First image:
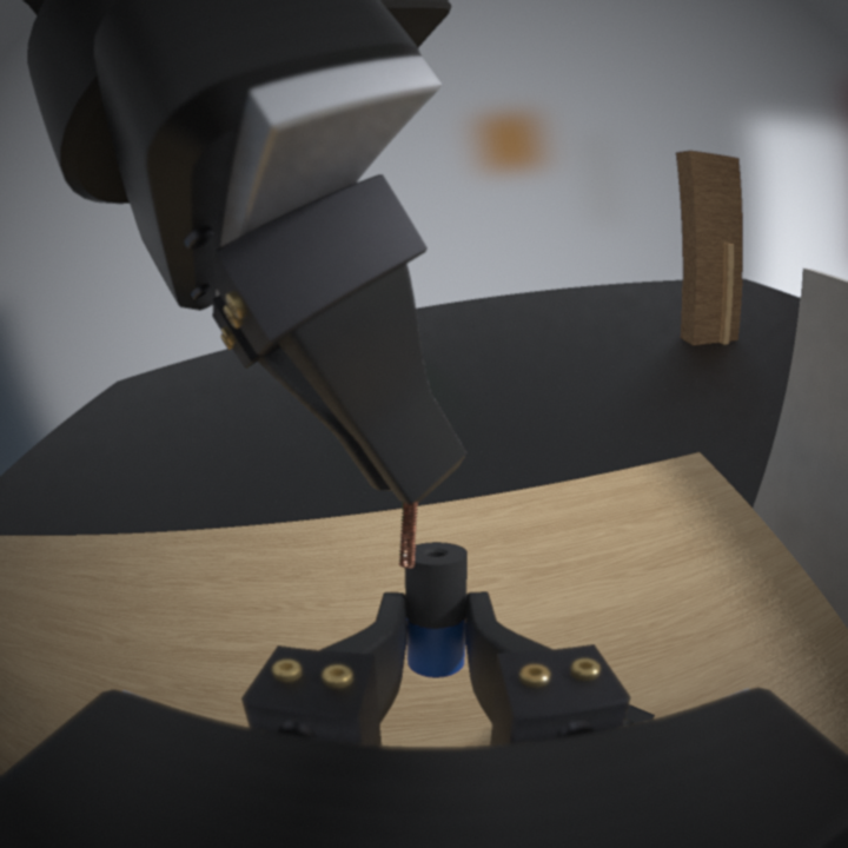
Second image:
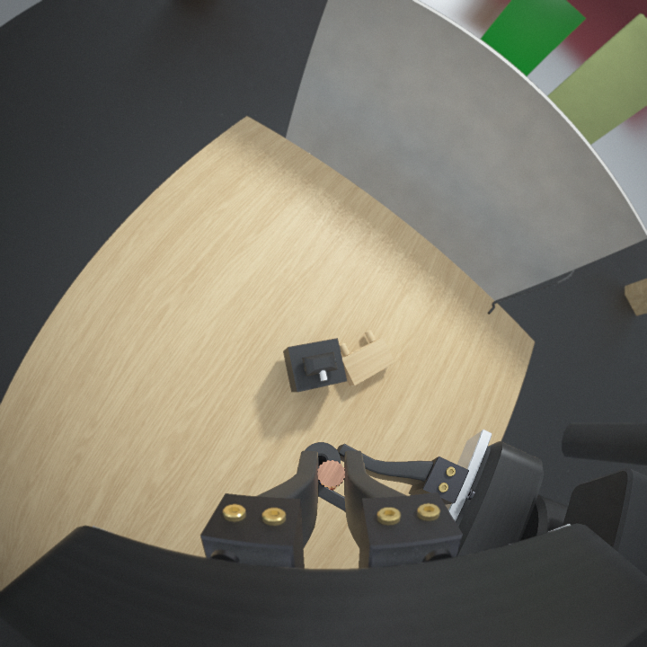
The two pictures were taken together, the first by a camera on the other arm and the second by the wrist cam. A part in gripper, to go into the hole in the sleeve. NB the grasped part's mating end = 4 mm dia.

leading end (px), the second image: (332, 486)
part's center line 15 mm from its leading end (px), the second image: (331, 480)
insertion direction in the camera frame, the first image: [0.01, 1.00, 0.05]
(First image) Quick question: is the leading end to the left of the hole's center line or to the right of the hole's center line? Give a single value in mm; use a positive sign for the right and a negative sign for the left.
-8
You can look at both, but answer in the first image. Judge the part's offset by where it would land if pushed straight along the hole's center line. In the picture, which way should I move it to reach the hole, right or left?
right
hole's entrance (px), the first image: (435, 552)
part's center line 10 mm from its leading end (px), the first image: (408, 526)
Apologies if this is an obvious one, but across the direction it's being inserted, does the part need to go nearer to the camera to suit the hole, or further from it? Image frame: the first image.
further
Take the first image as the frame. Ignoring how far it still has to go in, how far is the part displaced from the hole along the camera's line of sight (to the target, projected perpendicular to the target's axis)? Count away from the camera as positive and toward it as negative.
-10 mm
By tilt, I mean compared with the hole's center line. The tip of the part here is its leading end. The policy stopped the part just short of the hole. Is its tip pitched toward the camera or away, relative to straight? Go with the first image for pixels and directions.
Its tip is pitched toward the camera.
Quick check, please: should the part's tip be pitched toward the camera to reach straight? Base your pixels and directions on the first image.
No
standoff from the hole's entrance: 0 mm
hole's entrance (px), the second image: (320, 460)
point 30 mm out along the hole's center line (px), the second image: (318, 448)
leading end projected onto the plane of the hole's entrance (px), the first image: (406, 566)
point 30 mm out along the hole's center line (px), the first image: (435, 440)
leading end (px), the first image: (406, 565)
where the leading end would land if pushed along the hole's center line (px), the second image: (332, 486)
